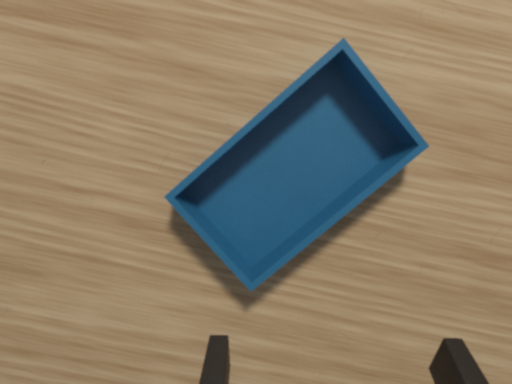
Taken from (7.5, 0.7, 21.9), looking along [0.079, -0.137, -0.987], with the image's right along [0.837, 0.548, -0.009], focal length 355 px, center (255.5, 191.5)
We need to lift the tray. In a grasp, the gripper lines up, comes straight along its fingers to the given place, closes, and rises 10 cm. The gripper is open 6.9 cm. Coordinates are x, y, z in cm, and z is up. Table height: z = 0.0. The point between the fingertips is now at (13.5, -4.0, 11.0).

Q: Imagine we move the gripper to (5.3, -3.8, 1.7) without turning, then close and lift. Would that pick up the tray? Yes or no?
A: Yes
